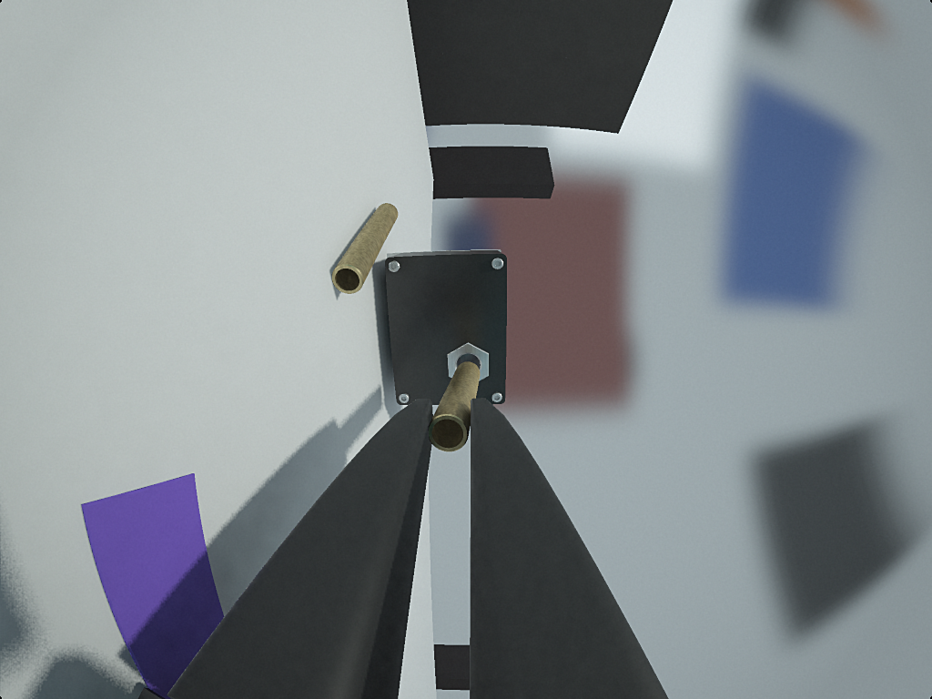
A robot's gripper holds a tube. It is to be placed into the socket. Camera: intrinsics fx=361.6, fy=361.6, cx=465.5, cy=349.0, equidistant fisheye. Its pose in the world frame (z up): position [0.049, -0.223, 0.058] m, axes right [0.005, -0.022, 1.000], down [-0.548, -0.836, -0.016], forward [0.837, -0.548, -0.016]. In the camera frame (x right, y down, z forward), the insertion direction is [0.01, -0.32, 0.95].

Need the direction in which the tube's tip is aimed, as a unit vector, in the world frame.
[0.91, -0.40, 0.07]
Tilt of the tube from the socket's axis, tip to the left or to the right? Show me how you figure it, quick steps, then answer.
Tip at (467, 373)
50 mm back along its center line: (458, 400)
If it were straight, that would be at (467, 416)
The difference has a component of 8.4 px to the left
At about 2.28 px/mm, that's 8.4 / 2.28 = 3.7 mm
Its rear end leans asin(3.7 / 50) = 4° that way, so its tip points to the right
Answer: Right
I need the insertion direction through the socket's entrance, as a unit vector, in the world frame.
[0.97, -0.25, 0.00]
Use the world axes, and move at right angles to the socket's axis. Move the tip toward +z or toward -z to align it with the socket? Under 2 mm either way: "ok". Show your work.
Move to the right ≈ 0.3 mm, along [-0.01, -0.03, 1.00]
Move away from the viewer ≈ 1.0 mm, along [-0.25, -0.97, -0.03]
z: 0.3 × 1.0 + 1.0 × -0.03 = 0.3 mm
Answer: ok
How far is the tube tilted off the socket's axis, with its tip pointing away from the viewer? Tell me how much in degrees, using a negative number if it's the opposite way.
9
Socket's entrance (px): (468, 365)
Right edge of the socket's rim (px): (480, 365)
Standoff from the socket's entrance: 15.6 mm
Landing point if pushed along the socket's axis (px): (467, 364)
